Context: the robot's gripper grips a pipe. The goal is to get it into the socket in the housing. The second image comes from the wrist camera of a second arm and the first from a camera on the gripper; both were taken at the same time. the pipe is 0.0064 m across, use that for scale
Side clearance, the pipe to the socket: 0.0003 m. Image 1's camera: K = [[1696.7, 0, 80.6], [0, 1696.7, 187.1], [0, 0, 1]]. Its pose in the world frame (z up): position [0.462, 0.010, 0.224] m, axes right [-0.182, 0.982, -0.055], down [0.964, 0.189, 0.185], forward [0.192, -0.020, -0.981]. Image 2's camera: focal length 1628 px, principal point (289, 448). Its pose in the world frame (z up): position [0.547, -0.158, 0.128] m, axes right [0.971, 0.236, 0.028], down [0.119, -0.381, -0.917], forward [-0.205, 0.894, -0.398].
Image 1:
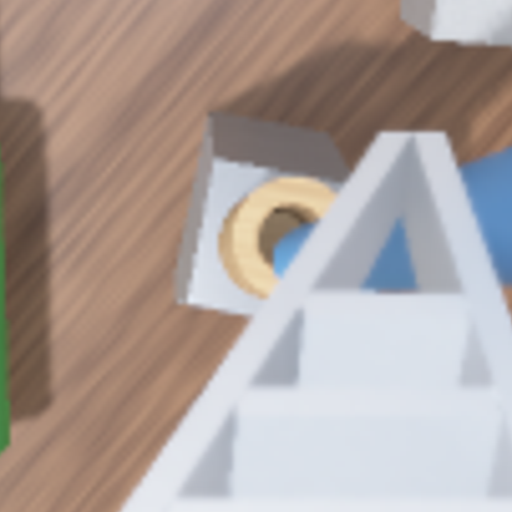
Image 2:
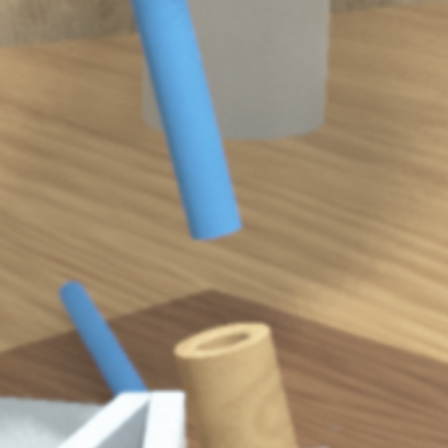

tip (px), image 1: (307, 261)
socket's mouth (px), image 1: (293, 238)
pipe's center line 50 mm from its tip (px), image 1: (415, 238)
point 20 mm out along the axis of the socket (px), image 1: (320, 230)
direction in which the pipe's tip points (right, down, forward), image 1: [0.00, 0.07, 1.00]
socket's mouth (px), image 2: (222, 340)
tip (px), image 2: (216, 231)
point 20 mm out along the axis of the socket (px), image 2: (183, 185)
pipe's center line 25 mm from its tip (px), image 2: (165, 27)
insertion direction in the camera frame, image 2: [0.22, 0.92, 0.33]
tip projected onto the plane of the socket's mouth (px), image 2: (241, 336)
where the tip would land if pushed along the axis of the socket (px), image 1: (290, 264)
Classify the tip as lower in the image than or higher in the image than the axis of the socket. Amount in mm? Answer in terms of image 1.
lower, 2.6 mm
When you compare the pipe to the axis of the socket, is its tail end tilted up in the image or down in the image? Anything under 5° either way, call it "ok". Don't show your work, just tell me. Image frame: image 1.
ok
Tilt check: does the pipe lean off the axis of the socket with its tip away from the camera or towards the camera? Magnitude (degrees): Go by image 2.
0°
